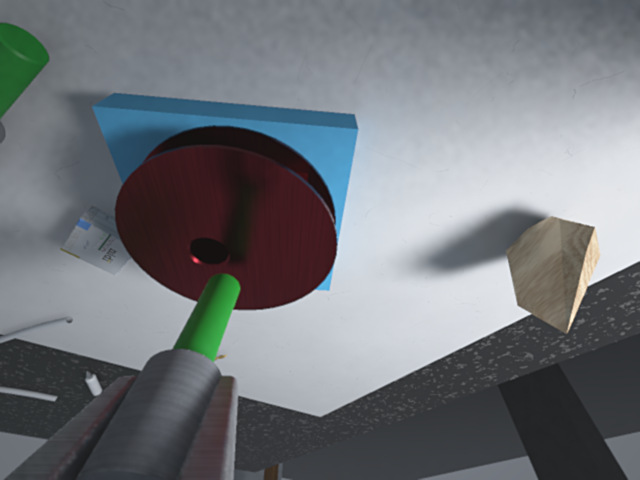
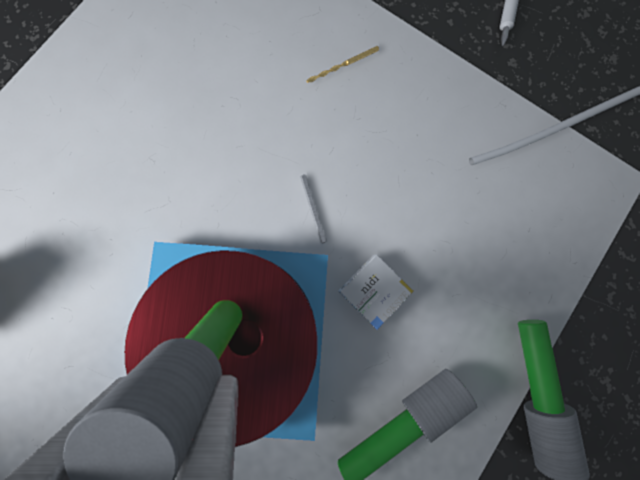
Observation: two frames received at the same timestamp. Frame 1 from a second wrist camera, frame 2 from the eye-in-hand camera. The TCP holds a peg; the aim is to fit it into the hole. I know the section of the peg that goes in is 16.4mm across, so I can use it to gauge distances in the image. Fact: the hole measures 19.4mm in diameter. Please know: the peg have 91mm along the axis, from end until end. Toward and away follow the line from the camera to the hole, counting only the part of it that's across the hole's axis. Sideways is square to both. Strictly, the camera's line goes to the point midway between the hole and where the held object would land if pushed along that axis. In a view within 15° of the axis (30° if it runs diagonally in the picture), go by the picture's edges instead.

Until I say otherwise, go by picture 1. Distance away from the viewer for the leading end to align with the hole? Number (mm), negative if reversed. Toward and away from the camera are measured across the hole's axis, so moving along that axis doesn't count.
-10.3

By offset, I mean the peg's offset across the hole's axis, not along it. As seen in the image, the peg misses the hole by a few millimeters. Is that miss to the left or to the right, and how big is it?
To the right, 12.5 mm

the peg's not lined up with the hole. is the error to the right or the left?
to the right

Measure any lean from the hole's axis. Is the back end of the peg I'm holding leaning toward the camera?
Yes.

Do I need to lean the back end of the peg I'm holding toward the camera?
No.
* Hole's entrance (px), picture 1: [208, 253]
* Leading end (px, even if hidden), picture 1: [224, 285]
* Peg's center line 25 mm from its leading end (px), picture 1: [209, 318]
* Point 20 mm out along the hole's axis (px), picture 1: [197, 283]
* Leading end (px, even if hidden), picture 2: [226, 314]
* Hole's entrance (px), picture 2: [243, 338]
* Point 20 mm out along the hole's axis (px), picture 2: [235, 346]
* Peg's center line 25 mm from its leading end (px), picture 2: [211, 335]
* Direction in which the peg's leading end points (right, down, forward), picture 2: [-0.01, -0.14, 0.99]
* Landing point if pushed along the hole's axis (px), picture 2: [231, 312]
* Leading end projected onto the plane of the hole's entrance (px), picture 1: [228, 272]
